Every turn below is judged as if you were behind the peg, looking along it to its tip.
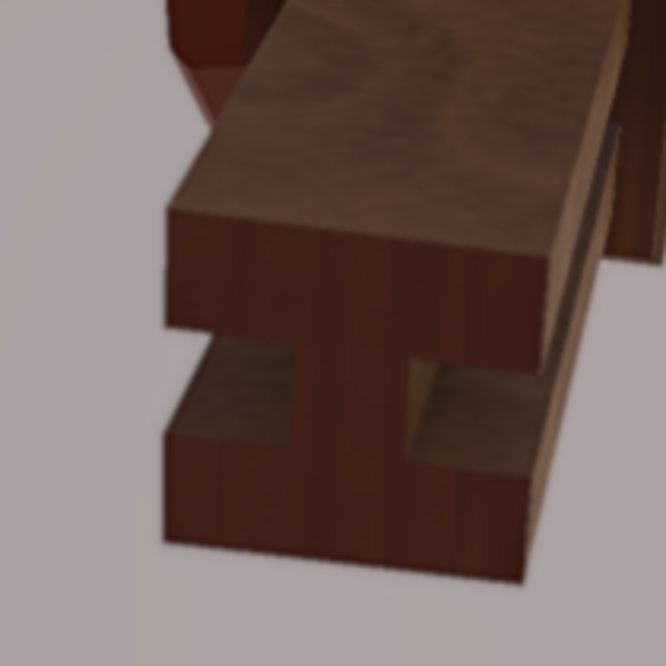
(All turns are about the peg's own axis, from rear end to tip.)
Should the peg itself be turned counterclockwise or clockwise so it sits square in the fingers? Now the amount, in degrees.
10° clockwise
